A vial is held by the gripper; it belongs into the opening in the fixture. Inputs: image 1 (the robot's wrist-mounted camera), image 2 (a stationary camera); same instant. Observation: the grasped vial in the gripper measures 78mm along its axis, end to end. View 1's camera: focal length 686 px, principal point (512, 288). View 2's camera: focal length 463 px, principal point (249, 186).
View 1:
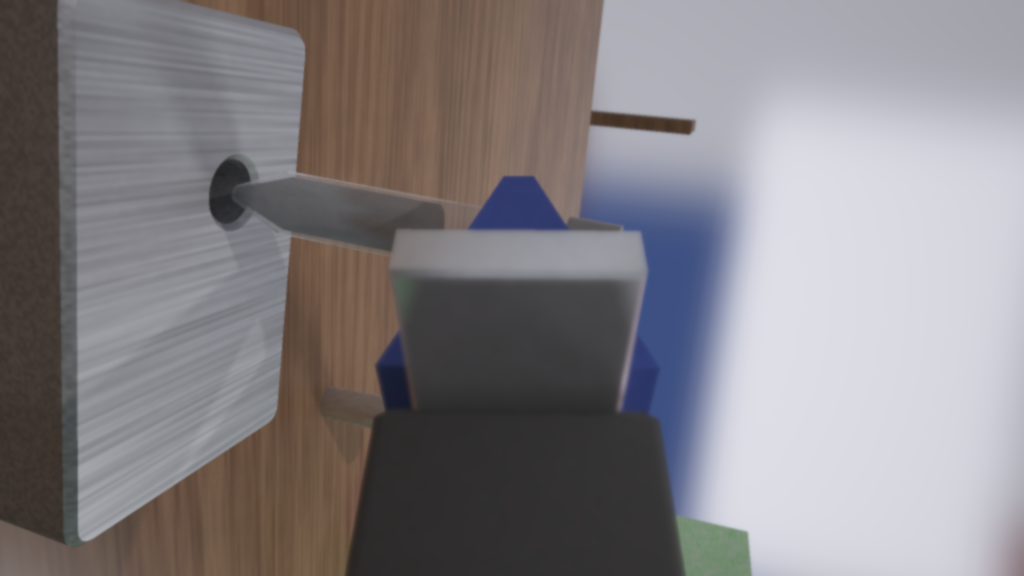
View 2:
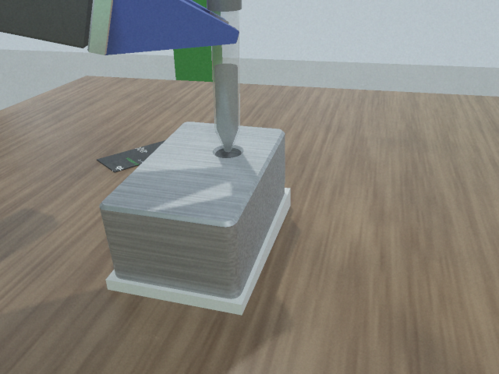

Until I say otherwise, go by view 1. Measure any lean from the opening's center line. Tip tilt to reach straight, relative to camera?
2° away from the camera.
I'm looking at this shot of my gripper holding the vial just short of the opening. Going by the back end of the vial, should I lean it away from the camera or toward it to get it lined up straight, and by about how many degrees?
Toward the camera, 2°
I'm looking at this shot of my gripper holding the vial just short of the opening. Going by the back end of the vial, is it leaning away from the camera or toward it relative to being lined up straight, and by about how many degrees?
Away from the camera, 2°
